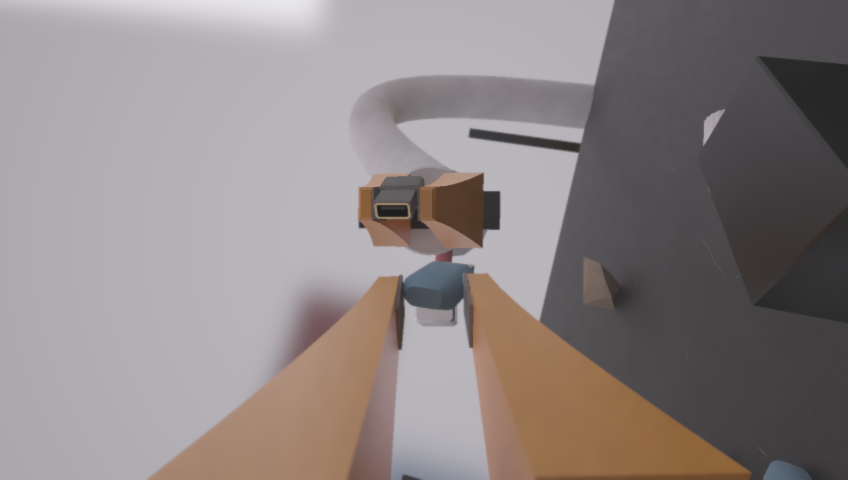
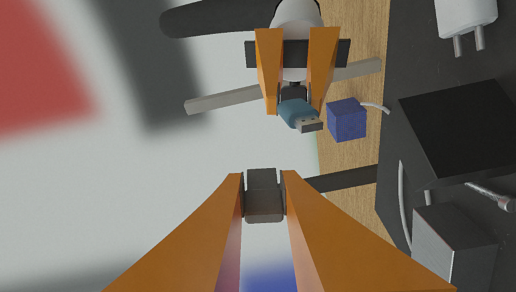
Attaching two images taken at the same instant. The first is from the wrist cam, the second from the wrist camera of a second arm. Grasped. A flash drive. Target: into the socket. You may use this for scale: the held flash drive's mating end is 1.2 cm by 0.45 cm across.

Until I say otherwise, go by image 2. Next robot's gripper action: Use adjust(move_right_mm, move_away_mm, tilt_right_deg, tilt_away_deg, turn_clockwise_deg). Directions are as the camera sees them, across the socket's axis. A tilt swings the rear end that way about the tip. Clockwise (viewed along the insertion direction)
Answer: adjust(-29.4, 14.6, 13, -18, -1)
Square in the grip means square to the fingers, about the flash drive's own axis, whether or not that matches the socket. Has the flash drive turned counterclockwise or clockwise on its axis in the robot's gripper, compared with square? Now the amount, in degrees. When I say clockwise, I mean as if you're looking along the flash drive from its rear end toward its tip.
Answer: clockwise, 4°
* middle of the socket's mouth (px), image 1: [392, 210]
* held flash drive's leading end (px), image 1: [459, 268]
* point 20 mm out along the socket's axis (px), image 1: [380, 234]
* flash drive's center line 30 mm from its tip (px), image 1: [433, 289]
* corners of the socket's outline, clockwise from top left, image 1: [376, 204], [407, 204], [408, 216], [377, 216]
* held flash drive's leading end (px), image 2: [312, 128]
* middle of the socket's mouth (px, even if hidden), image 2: [261, 172]
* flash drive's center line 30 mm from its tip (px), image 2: [293, 109]
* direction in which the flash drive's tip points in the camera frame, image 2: [0.20, 0.45, -0.87]
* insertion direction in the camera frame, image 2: [0.03, 0.74, -0.67]
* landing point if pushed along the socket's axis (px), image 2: [317, 146]
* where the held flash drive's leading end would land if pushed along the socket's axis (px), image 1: [461, 252]
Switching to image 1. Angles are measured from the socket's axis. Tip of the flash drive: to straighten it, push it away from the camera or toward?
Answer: Toward
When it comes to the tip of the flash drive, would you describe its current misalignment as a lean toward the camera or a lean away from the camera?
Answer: Away
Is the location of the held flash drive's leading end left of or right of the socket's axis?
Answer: right
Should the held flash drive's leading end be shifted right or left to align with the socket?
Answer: left
